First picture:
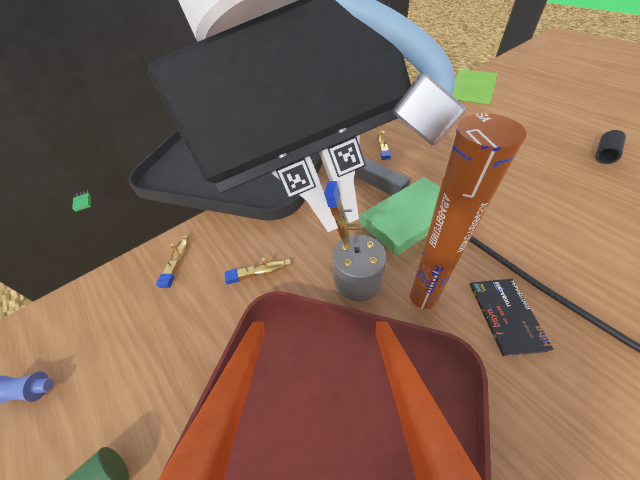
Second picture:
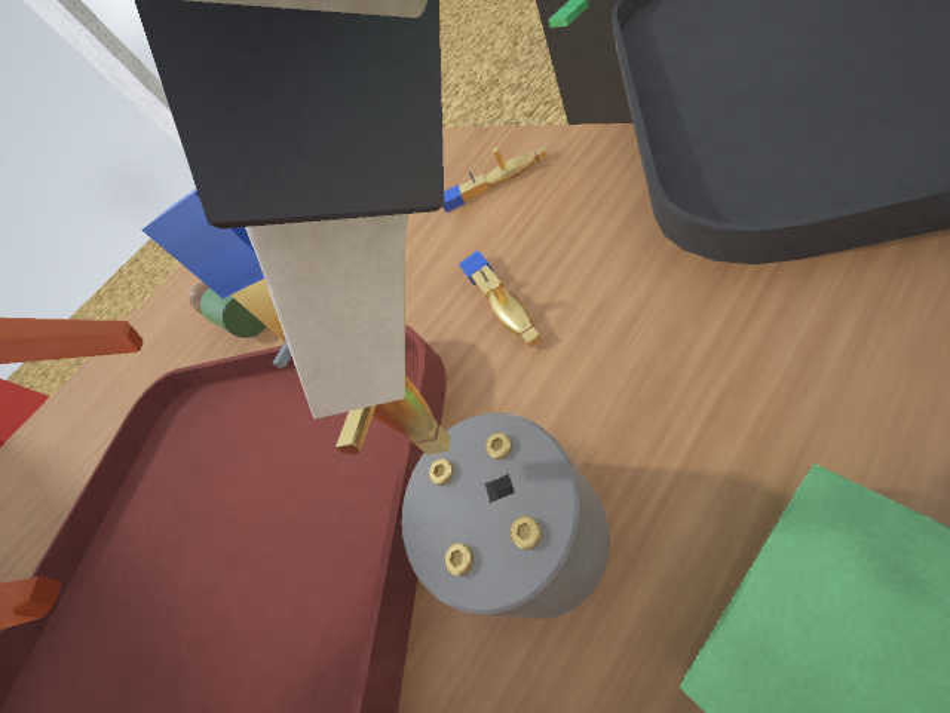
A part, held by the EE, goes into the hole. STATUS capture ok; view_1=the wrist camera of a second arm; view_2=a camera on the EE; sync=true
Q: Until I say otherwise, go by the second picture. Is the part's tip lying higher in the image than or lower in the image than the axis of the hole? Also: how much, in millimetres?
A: 5.8 mm higher
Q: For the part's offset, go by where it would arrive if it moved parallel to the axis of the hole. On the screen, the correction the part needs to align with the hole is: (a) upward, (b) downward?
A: (b) downward
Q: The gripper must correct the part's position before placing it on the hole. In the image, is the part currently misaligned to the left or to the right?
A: To the left
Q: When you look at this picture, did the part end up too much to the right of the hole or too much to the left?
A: left
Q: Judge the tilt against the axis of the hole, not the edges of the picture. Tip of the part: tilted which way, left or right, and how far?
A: 3.2° to the right
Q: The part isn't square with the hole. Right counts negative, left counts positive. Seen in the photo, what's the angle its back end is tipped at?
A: 3.2°
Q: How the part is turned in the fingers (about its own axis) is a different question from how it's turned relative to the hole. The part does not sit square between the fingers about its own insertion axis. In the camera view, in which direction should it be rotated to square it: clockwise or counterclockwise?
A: Counterclockwise
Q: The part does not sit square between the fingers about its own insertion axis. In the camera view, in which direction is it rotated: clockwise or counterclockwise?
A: Clockwise
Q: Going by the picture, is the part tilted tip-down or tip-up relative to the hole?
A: tip-down
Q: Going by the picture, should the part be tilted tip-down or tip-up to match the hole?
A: tip-up
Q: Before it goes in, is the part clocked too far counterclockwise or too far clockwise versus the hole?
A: clockwise
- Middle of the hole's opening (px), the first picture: (357, 249)
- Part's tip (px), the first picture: (347, 246)
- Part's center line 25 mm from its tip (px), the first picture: (340, 222)
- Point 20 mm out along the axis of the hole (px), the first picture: (358, 231)
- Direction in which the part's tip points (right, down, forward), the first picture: [0.25, 0.61, 0.76]
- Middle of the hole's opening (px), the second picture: (499, 488)
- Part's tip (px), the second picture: (439, 445)
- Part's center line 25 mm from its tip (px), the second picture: (354, 364)
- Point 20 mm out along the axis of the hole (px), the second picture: (452, 455)
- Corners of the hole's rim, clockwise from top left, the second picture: (484, 483), (508, 473), (514, 492), (490, 502)
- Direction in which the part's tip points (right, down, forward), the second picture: [0.47, 0.63, 0.62]
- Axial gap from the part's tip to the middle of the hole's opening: 11.7 mm
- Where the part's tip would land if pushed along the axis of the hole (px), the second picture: (466, 464)
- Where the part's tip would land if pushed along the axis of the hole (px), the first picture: (347, 256)
